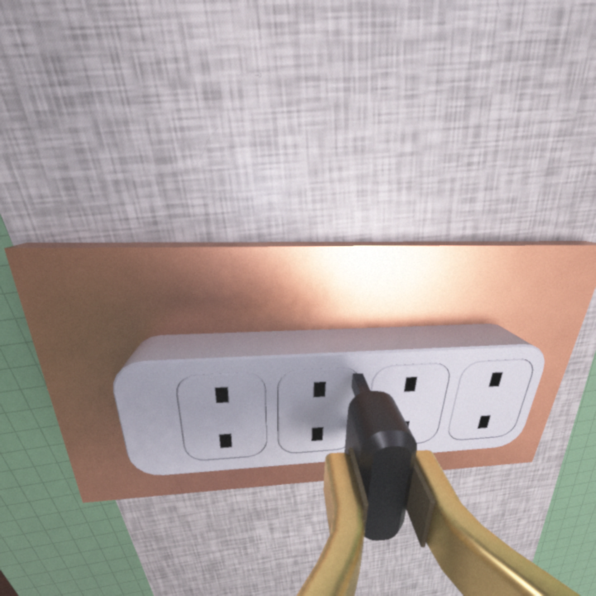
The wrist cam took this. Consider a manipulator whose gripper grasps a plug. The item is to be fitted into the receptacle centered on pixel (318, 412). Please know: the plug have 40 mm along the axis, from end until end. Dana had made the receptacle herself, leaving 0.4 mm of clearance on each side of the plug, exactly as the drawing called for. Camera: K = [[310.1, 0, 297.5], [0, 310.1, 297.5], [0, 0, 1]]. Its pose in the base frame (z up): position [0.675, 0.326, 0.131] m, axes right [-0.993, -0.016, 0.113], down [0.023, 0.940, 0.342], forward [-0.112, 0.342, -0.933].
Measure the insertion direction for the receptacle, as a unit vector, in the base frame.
[0.00, 0.00, -1.00]
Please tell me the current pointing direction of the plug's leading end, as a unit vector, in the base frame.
[-0.06, 0.01, -1.00]
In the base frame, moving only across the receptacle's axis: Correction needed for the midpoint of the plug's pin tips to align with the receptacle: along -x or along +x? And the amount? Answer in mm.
+x, 14 mm
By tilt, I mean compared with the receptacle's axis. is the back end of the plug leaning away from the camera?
no
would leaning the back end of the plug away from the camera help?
yes
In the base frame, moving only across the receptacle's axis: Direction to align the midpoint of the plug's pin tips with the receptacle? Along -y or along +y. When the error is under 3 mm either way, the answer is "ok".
+y
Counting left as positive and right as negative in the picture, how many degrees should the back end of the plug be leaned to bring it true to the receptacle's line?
-3°
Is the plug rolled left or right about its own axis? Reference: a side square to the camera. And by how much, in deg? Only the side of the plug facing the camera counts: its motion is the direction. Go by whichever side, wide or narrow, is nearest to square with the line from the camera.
right, 20°
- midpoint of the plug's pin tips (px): [354, 403]
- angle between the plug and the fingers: 0°
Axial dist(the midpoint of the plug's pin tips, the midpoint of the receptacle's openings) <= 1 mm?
yes
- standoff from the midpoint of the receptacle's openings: 1 mm
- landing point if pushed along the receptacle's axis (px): [354, 401]
